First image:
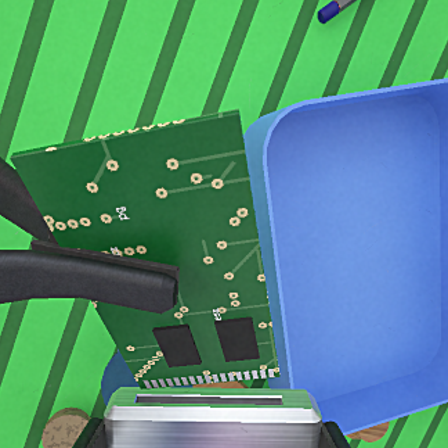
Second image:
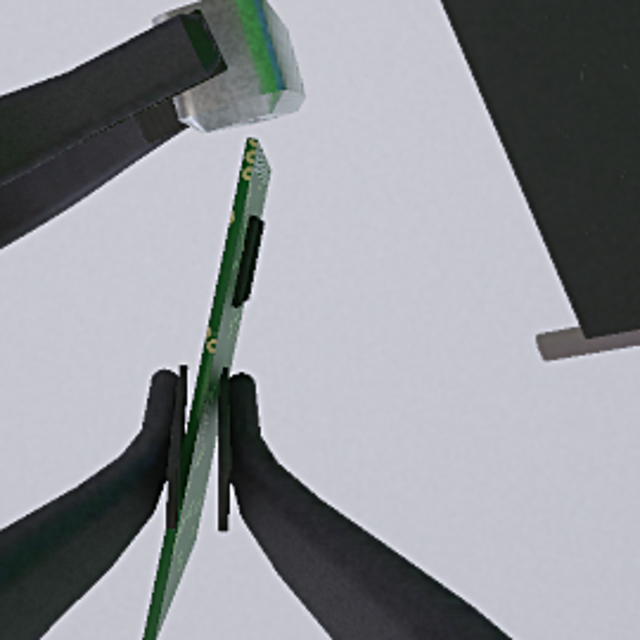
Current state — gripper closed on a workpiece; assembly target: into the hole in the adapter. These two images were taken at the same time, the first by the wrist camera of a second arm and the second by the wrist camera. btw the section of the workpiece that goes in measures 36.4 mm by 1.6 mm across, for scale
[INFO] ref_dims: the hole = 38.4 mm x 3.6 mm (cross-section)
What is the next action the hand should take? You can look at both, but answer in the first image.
Swing the workpiece's rear end 11.7° to the right and 26.2° away from the viewer, pivoting on its tip. Turn it 3.3° anticlockwise, as seen from its rear end. Then slide it straight in.

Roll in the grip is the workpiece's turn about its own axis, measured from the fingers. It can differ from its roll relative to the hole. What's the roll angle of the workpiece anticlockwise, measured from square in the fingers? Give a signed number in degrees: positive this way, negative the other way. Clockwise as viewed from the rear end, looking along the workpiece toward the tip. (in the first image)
7.6

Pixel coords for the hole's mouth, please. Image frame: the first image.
(209, 399)

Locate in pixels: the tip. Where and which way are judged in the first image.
(208, 381)

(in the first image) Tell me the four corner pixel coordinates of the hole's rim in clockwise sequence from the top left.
(137, 394), (281, 396), (283, 404), (135, 402)

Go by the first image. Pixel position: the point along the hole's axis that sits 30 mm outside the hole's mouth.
(209, 290)

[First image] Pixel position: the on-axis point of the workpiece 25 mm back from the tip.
(186, 317)

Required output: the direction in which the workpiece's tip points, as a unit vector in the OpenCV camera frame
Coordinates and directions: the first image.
[0.21, 0.69, 0.69]

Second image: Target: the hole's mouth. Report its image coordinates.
(252, 122)

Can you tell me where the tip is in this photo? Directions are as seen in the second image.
(261, 155)

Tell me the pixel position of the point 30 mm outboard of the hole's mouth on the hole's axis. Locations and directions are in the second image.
(303, 301)

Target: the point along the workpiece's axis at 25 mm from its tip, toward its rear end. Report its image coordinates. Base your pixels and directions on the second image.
(229, 309)

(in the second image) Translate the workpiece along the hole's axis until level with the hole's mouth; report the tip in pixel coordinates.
(252, 122)

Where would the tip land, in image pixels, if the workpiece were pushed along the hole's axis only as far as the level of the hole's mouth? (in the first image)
(208, 399)
